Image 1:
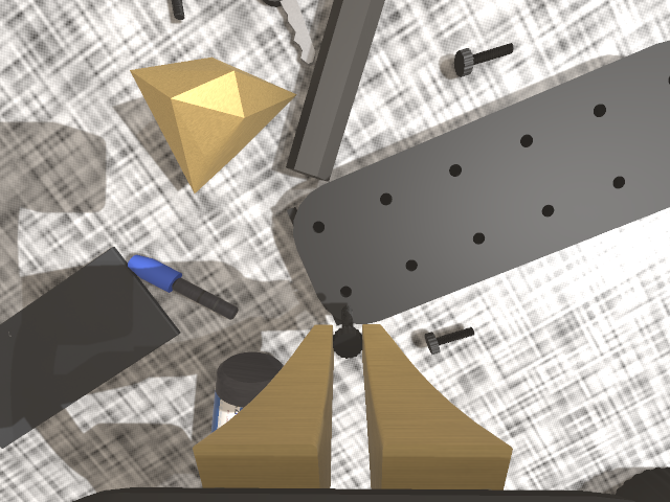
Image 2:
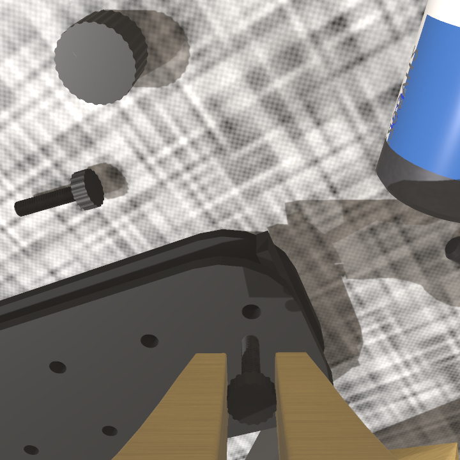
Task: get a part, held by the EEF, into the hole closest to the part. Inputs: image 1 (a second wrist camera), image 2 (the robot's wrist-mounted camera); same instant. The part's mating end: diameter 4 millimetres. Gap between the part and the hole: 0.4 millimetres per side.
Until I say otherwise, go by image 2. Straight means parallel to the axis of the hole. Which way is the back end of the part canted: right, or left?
It's canted right.
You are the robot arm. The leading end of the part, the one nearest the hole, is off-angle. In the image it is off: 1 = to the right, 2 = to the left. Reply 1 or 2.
2
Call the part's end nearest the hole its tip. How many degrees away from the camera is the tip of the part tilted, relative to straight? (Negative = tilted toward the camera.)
11.6°
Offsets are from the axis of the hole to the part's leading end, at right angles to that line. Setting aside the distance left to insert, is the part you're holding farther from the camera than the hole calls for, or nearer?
Nearer
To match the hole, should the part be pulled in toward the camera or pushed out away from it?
Pushed out
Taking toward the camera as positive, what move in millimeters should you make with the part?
-3 mm
